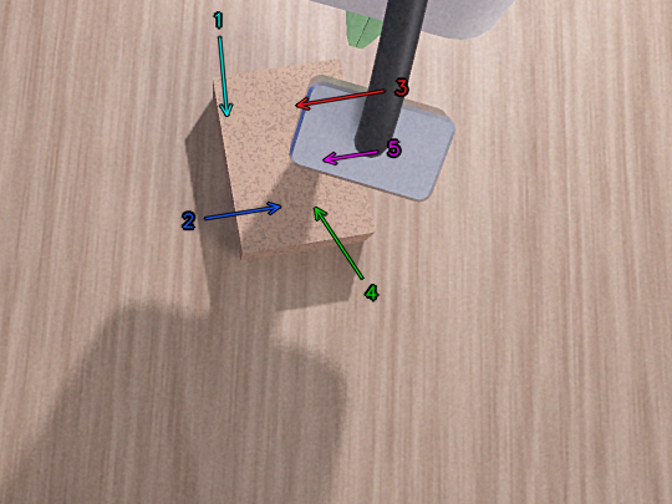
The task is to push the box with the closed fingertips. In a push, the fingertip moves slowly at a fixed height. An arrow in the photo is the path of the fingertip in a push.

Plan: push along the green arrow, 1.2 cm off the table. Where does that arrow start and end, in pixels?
From (361, 278) to (315, 208)

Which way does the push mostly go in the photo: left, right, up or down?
up

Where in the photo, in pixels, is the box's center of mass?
(289, 160)

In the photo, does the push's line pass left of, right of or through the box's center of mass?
Through it

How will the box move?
It slides along with almost no turn.
